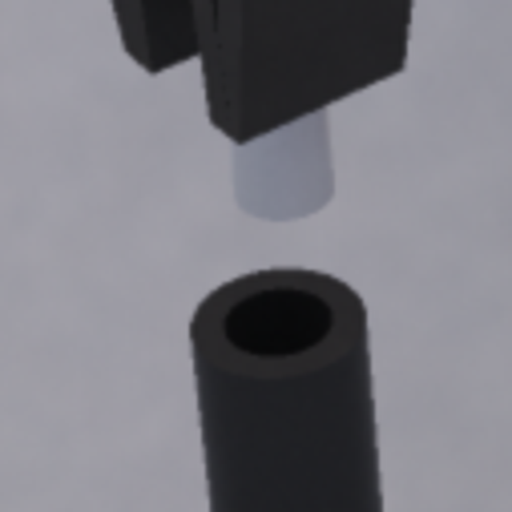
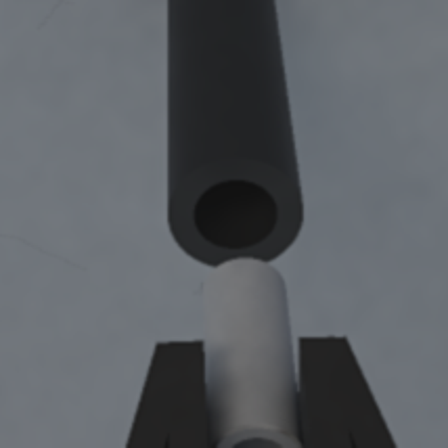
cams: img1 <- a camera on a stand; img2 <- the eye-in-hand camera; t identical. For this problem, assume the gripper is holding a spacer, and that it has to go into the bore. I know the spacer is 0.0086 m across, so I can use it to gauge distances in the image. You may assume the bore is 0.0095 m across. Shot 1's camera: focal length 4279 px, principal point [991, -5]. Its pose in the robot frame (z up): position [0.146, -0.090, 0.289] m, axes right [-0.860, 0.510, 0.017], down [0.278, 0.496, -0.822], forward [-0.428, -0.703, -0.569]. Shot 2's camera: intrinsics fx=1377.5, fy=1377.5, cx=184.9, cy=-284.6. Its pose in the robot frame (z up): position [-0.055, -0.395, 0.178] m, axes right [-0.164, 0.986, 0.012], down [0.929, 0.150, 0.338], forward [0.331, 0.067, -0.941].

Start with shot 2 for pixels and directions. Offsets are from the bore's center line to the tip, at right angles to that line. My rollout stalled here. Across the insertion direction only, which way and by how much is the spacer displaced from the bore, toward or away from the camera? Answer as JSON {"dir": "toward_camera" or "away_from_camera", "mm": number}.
{"dir": "toward_camera", "mm": 1.7}
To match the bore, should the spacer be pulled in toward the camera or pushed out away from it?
Pushed out
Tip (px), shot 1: [284, 190]
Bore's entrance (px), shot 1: [278, 322]
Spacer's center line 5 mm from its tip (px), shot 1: [280, 143]
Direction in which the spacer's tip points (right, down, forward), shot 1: [-0.02, 0.82, 0.57]
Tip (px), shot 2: [244, 292]
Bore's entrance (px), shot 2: [235, 214]
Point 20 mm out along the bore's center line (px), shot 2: [245, 352]
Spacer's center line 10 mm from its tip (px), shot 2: [249, 369]
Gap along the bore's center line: 13.8 mm
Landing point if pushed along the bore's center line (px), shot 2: [237, 202]
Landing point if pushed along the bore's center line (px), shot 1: [296, 315]
